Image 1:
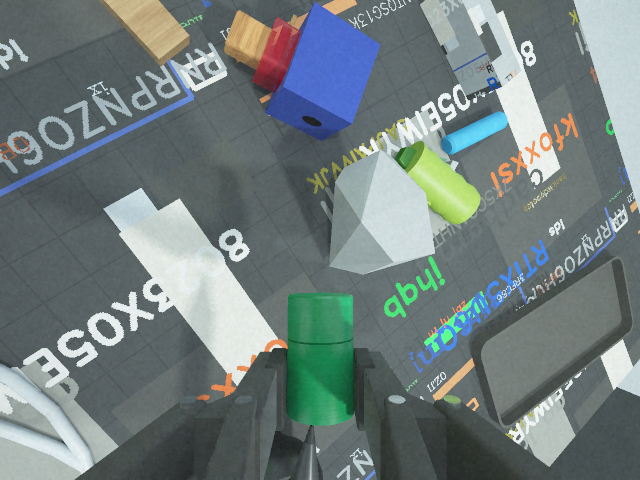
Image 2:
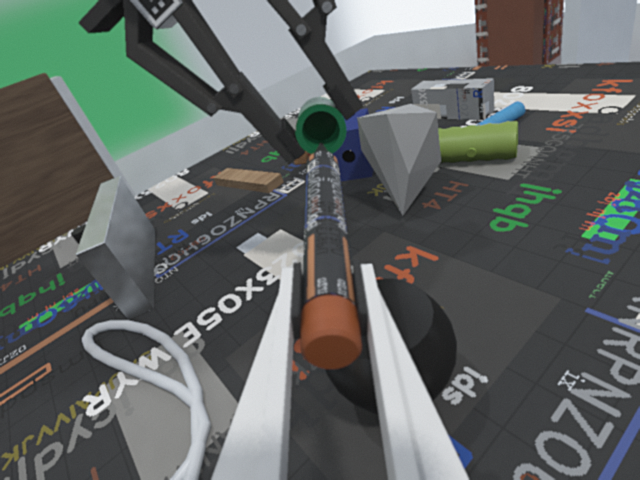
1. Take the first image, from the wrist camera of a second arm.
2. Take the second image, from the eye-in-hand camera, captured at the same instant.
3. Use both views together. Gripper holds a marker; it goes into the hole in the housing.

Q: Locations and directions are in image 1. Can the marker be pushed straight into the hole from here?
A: Not yet. Tilt the marker's back end 7° right and 9° toward the camera, pivoting on its leading end. Move the marker 3 mm right and 5 mm toward the camera. Then guide it straight in.
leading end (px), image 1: (311, 425)
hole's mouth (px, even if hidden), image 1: (320, 410)
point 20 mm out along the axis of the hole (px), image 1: (320, 463)
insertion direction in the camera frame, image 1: [0.00, -0.99, 0.11]
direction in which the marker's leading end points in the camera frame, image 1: [0.12, -0.99, -0.04]
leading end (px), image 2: (321, 144)
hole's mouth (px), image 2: (320, 130)
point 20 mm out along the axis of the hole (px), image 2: (321, 137)
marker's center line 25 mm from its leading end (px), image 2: (322, 165)
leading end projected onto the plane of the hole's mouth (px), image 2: (320, 141)
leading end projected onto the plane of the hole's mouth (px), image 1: (311, 406)
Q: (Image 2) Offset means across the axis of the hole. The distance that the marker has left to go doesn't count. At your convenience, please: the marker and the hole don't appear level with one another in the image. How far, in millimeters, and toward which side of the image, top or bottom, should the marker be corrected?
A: Toward the top, 6 mm
